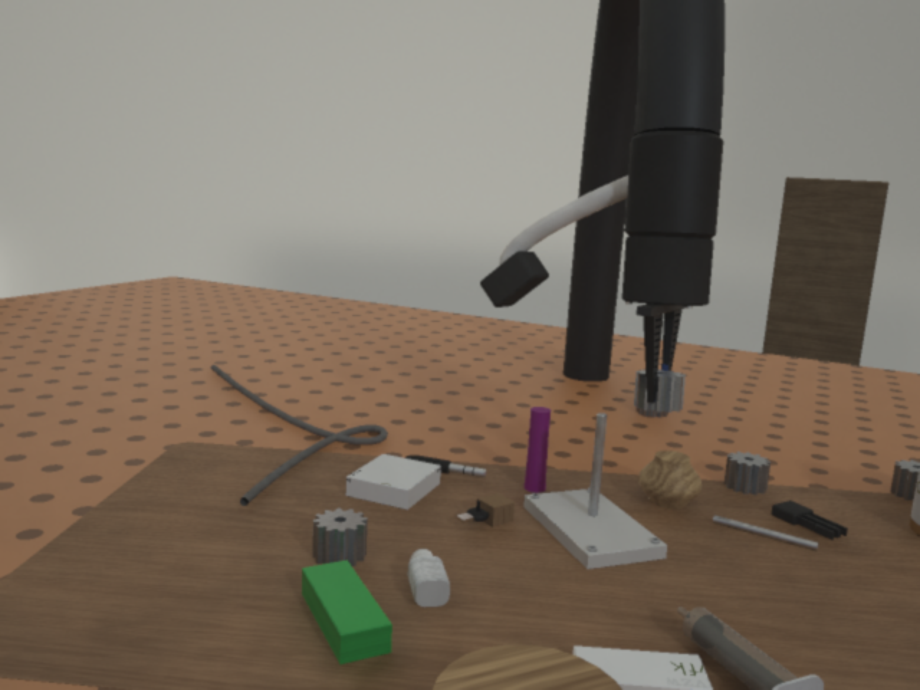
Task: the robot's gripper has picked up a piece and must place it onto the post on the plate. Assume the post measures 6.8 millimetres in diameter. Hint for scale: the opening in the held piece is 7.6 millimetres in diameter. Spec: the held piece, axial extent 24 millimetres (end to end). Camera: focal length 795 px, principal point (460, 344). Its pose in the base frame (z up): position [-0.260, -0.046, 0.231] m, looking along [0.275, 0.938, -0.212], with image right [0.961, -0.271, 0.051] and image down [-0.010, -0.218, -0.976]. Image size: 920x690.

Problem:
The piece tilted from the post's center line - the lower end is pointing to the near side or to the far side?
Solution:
Near side
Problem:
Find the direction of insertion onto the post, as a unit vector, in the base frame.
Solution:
[0.00, 0.00, -1.00]
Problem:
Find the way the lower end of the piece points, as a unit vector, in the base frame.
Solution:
[-0.02, -0.09, -1.00]
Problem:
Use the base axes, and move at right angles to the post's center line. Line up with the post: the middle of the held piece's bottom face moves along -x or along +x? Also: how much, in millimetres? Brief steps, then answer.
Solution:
Move right ≈ -35.9 mm, along [0.87, -0.49, 0.00]
Move to the far side ≈ -26.0 mm, along [0.49, 0.87, 0.00]
x: -35.9 × 0.87 + -26.0 × 0.49 = -44.0 mm
Final answer: 44.0 mm -x
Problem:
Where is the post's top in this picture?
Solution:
(602, 414)
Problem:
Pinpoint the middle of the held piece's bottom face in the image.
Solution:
(658, 407)
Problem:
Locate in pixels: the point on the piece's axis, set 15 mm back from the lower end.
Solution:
(659, 385)
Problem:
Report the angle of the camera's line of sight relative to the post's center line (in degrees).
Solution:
74
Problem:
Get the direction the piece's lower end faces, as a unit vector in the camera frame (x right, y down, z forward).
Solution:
[-0.04, 0.99, 0.12]
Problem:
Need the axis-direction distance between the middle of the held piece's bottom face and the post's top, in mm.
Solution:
1.6
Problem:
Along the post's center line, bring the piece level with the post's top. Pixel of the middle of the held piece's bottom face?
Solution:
(657, 409)
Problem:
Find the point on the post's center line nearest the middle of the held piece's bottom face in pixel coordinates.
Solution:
(602, 411)
